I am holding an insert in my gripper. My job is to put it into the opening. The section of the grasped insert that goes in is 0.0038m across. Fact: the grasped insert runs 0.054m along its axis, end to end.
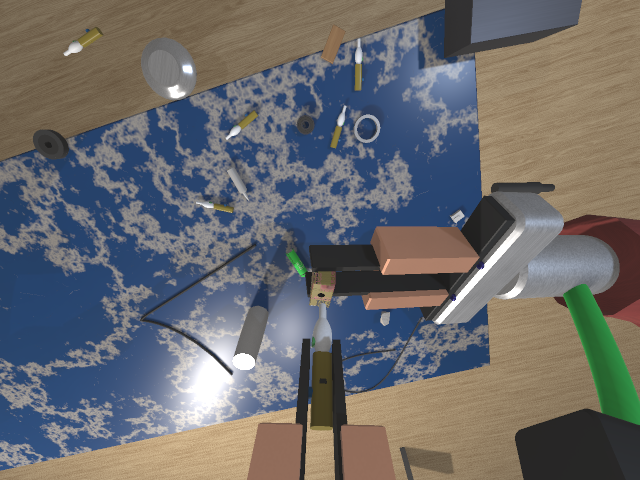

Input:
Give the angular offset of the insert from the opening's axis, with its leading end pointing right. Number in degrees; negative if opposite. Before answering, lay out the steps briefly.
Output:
Leading end at (322, 305)
50 mm back along its center line: (321, 415)
If it were straight, that would be at (317, 415)
The difference has a component of 4.1 px right
At about 2.53 px/mm, that's 4.1 / 2.53 = 1.6 mm
Its rear end leans asin(1.6 / 50) = 2° that way, so its leading end points left
So: -2
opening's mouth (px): (321, 295)
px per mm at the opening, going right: 1.8
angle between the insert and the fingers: 19 degrees
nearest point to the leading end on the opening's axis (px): (320, 306)
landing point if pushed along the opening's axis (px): (323, 293)
